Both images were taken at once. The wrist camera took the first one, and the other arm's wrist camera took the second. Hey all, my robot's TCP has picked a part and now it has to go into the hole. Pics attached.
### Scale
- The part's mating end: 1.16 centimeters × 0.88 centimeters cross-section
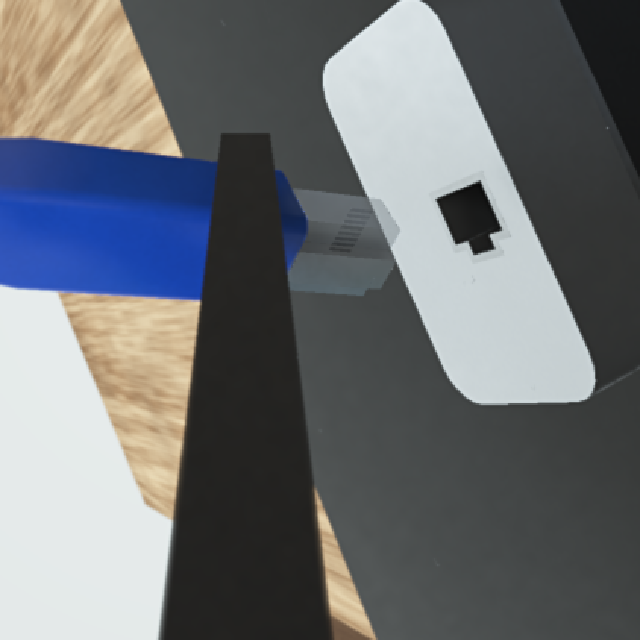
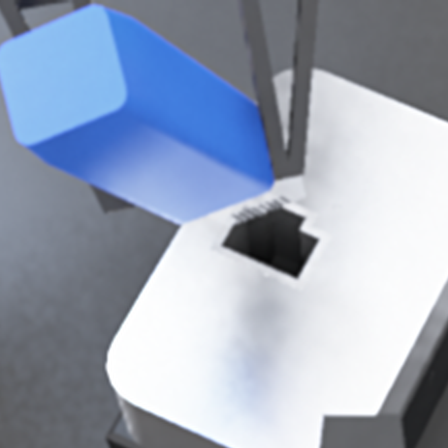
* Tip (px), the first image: (373, 247)
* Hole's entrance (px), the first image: (467, 213)
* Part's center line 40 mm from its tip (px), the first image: (89, 219)
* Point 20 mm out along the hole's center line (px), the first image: (350, 267)
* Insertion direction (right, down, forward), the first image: [0.86, -0.36, 0.36]
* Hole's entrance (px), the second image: (270, 242)
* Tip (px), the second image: (261, 188)
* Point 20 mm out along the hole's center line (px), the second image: (263, 163)
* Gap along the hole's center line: 16 mm
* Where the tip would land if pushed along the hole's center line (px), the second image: (267, 248)
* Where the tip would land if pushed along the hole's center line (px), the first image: (464, 206)

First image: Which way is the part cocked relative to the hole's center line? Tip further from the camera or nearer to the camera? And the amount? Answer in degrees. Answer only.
Further, 11°

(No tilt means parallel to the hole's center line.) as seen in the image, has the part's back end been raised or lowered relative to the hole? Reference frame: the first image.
it's been raised.

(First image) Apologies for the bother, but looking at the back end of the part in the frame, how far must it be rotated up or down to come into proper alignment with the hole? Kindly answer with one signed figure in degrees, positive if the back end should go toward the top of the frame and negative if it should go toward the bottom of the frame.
-25°

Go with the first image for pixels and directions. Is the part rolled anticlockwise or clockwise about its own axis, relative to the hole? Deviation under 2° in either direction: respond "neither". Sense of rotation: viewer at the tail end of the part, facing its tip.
Anticlockwise

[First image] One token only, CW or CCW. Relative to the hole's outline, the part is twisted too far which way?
CCW

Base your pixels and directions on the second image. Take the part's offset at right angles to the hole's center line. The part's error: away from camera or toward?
Toward the camera.

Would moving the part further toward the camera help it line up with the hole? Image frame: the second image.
No
